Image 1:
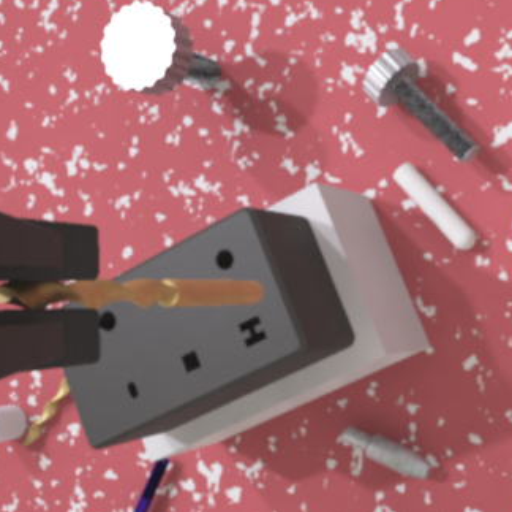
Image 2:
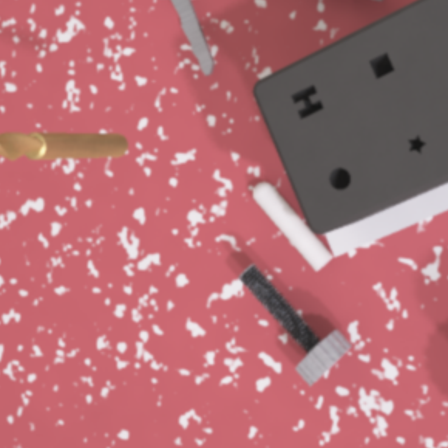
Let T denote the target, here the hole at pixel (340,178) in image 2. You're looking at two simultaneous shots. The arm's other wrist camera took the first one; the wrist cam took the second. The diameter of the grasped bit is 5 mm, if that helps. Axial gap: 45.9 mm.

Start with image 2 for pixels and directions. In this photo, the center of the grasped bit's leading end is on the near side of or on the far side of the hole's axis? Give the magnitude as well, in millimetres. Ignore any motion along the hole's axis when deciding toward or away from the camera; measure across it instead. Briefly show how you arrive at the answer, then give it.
Image 2: leading end at (118, 145), hole at (340, 178)
Image 1: leading end at (253, 292), hole at (224, 259)
Let g be the gap along the axis, d the offset away from image 2's camera, and s the offset downward in image 2
s ≈ -11.2 mm
In image 2 it looks 45.7 mm out along the axis: 0.28 g + 0.96 d + 0.09 s = 45.7
In image 1 it looks -6.3 mm out along the axis: 0.54 g - 0.84 d + 0.11 s = -6.3
Solving: g = 45.6 mm, d = 35.4 mm
Final answer: 35.4 mm to the far side
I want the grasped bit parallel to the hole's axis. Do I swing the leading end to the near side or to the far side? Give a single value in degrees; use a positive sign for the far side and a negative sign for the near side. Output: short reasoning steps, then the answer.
Leading end at (118, 145)
30 mm back along its center line: (32, 146)
If it were straight, that would be at (32, 146)
The difference has a component of 0.0 px to the far side
At about 4.67 px/mm, that's 0.0 / 4.67 = 0.0 mm
Its tail end leans asin(0.0 / 30) = 0° that way
Final answer: 0
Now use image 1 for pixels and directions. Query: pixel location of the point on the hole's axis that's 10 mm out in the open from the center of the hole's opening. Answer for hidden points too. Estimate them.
(203, 258)
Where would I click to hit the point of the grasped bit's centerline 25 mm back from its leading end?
(182, 293)
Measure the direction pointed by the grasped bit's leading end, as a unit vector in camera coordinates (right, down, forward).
[0.33, 0.00, 0.95]
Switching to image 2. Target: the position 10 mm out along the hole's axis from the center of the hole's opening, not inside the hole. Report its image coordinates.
(328, 180)
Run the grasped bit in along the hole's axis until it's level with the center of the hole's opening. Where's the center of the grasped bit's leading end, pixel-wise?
(208, 144)
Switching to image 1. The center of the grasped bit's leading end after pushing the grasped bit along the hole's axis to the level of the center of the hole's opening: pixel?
(345, 291)
